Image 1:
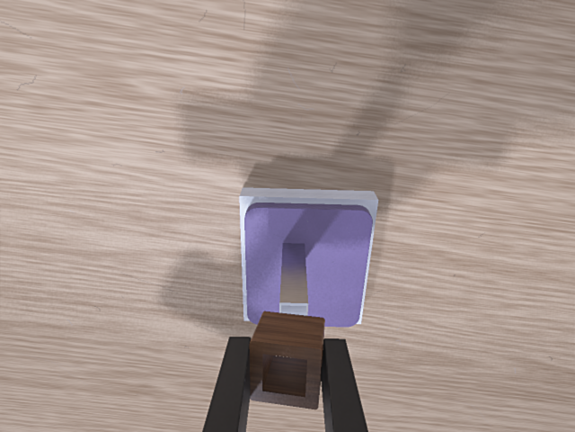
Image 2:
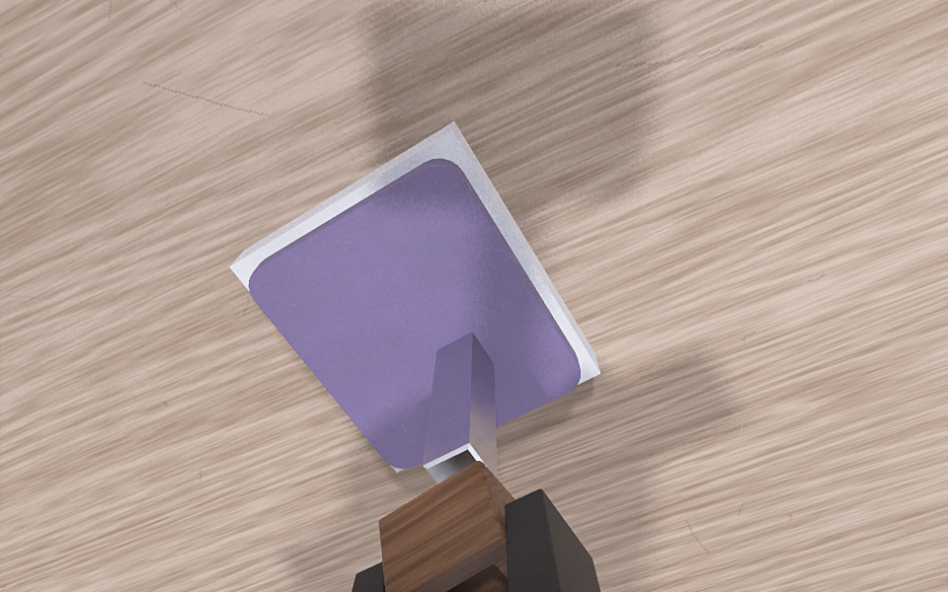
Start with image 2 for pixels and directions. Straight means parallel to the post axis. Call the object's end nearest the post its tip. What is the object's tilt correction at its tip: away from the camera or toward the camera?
The tip needs 3.1° away from the camera.
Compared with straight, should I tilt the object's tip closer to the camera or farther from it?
Farther from the camera.
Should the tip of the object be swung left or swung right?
It should be swung right.
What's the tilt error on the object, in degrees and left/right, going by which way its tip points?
12.2° left
